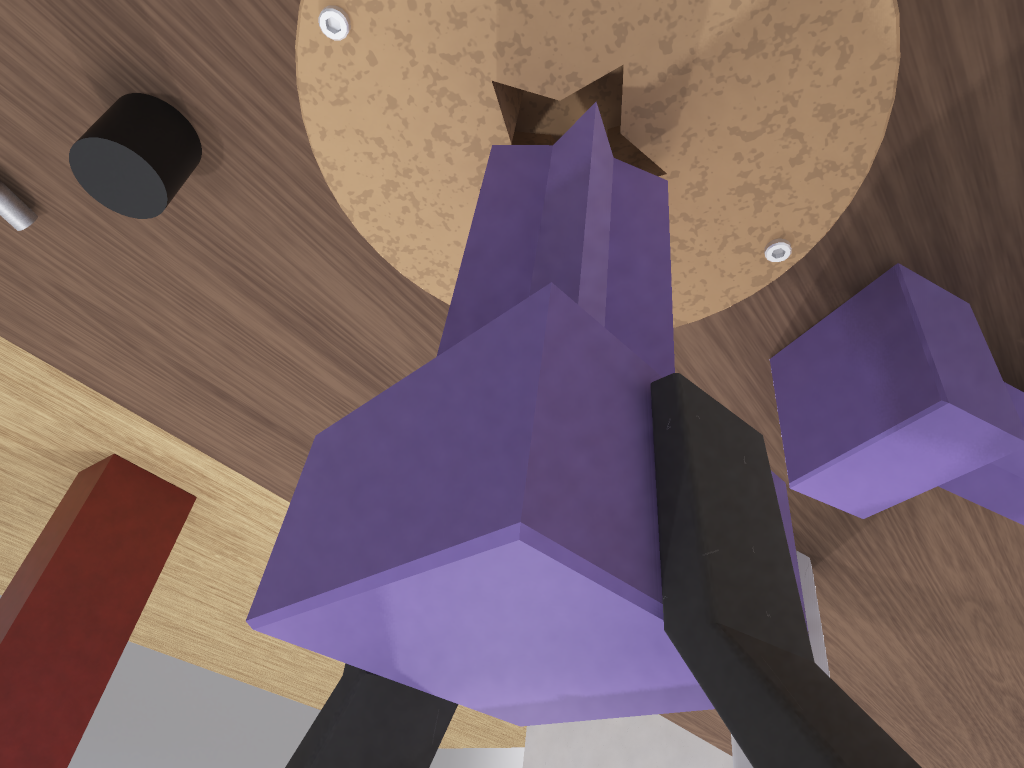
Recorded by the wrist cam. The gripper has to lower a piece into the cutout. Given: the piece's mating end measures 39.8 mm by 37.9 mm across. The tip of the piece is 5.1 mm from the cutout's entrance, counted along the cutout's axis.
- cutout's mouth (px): (567,154)
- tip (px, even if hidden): (574,184)
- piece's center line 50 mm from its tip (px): (556,343)
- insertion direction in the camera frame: [0.13, -0.77, 0.62]
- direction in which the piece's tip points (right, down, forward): [0.13, -0.77, 0.62]
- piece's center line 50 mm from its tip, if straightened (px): (556,343)
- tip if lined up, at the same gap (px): (565,167)
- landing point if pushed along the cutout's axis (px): (575,171)
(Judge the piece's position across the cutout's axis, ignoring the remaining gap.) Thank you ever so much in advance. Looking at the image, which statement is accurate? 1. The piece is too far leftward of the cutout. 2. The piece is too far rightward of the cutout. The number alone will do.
2
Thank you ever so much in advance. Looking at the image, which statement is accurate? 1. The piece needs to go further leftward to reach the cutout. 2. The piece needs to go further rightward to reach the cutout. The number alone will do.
1
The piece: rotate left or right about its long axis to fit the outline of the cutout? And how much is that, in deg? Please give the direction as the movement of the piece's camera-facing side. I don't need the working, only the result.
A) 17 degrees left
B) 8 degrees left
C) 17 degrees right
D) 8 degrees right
C
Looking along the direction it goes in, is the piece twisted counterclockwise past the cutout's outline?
Yes.
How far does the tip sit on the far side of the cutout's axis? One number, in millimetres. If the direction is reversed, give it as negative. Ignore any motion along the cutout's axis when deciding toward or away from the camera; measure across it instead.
4
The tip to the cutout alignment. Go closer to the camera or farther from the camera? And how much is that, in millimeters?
closer, 4 mm
